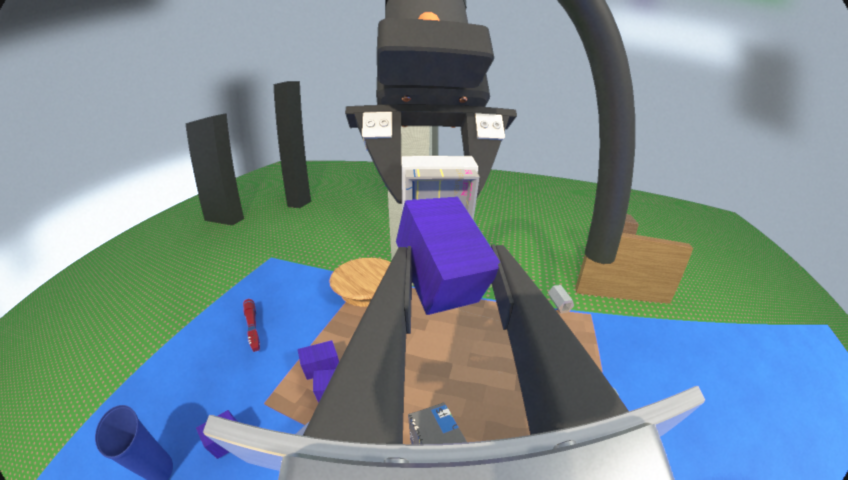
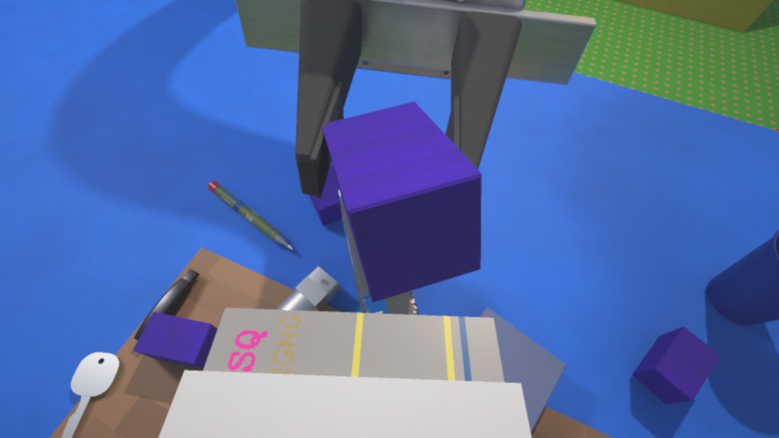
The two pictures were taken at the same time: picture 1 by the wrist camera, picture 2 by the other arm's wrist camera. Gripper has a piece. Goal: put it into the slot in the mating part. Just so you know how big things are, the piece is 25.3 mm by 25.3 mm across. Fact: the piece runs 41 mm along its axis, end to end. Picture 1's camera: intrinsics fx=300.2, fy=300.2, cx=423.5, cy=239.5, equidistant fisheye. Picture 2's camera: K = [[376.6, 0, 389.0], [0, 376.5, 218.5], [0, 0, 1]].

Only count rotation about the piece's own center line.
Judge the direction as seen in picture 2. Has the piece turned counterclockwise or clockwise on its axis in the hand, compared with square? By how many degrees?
counterclockwise, 14°
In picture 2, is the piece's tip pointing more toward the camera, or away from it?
toward
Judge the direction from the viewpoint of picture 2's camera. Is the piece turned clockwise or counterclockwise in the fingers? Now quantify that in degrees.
counterclockwise, 14°
